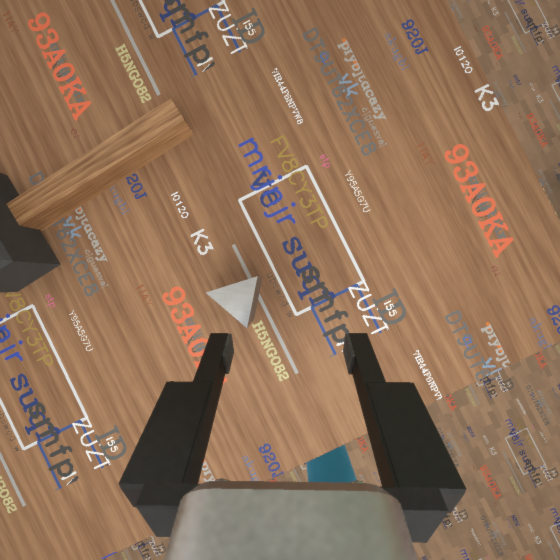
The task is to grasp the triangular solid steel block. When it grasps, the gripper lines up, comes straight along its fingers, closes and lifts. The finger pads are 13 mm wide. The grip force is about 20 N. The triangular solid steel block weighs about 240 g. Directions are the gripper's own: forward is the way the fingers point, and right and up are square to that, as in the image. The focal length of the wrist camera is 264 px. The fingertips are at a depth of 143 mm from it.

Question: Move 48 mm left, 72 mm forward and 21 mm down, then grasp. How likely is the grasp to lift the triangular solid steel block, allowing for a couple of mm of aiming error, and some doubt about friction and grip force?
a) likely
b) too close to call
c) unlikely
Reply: b

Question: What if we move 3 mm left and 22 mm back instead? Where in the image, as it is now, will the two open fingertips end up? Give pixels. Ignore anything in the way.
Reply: (218, 375) and (346, 376)

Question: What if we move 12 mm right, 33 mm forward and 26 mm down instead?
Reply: (262, 336) and (348, 336)
